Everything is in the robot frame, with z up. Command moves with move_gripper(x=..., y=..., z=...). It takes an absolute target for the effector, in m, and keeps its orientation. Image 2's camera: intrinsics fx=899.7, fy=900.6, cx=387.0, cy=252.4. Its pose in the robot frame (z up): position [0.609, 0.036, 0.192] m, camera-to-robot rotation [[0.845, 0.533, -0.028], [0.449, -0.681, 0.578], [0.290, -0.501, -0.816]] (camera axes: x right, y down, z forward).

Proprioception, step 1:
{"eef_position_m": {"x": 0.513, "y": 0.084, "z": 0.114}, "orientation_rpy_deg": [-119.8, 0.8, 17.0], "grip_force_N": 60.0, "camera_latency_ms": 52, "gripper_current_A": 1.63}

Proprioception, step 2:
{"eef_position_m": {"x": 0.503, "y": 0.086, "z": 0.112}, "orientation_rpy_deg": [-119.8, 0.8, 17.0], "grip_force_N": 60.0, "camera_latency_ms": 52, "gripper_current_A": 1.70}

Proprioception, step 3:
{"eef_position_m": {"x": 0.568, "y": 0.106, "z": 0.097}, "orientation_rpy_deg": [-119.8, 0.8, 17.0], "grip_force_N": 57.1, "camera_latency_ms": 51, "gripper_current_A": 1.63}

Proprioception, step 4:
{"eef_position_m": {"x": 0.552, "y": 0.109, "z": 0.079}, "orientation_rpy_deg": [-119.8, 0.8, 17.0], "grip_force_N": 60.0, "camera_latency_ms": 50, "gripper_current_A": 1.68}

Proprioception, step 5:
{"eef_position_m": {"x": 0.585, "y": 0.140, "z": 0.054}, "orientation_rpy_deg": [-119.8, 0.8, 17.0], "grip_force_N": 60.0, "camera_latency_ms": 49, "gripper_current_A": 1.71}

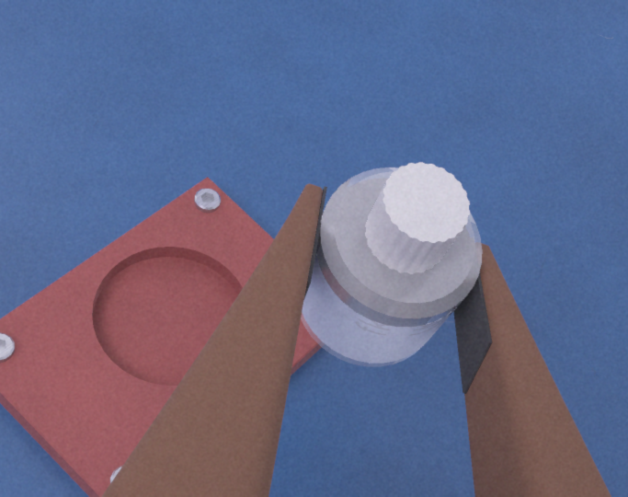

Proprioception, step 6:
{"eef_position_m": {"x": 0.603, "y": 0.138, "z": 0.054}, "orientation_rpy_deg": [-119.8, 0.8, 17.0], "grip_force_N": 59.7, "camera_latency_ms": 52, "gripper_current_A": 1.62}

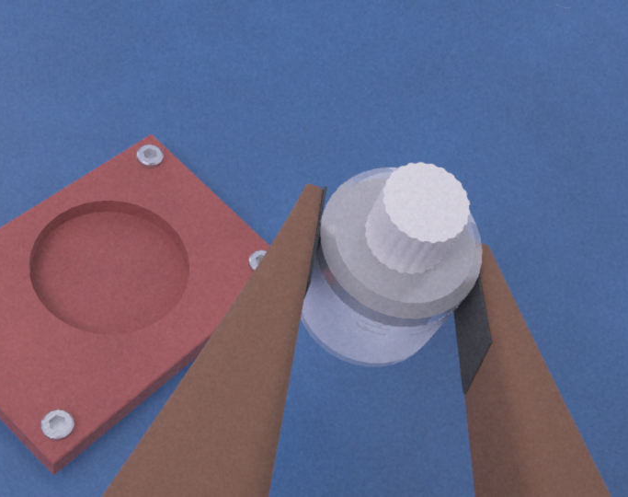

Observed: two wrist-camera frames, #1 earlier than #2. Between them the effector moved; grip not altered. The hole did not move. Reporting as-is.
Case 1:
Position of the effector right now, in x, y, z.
{"x": 0.603, "y": 0.138, "z": 0.054}
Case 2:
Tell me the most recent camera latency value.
52 ms
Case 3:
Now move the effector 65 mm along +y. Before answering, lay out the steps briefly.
Now at {"x": 0.603, "y": 0.138, "z": 0.054}
Move by {"x": 0.000, "y": 0.065, "z": 0.000}
x: 0.603 + 0.000 = 0.603
y: 0.138 + 0.065 = 0.203
z: 0.054 + 0.000 = 0.054
Answer: move_gripper(x=0.603, y=0.203, z=0.054)
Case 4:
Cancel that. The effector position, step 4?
{"x": 0.552, "y": 0.109, "z": 0.079}
